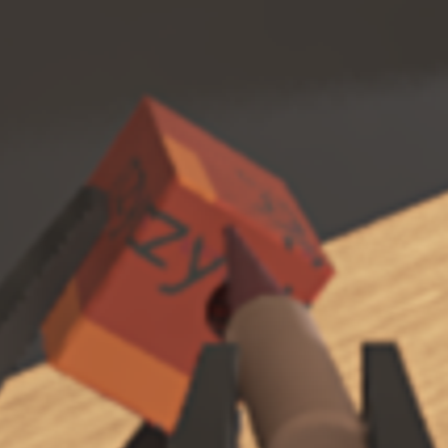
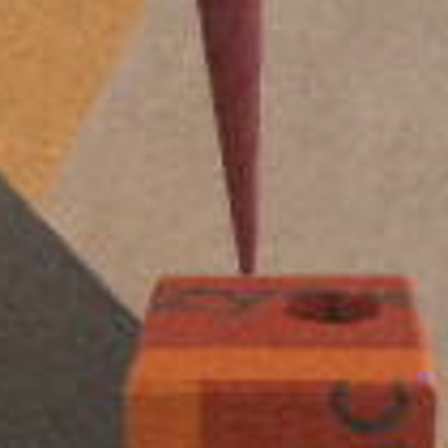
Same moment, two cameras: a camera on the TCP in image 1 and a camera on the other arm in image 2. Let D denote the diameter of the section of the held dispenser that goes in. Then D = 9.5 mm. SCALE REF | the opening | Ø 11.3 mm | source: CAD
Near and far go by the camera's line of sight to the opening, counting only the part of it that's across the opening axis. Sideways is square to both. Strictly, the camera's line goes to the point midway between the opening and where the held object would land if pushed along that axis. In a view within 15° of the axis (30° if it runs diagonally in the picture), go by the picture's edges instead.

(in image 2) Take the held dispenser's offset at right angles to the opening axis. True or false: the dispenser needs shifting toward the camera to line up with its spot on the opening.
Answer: True

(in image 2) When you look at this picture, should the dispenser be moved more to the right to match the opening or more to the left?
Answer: right

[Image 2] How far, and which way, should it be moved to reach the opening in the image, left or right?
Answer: 9.4 mm right

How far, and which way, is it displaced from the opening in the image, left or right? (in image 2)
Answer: 9.4 mm left

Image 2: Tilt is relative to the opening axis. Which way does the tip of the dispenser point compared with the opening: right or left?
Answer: Right

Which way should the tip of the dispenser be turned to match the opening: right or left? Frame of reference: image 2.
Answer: Left

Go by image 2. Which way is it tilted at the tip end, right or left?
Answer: right
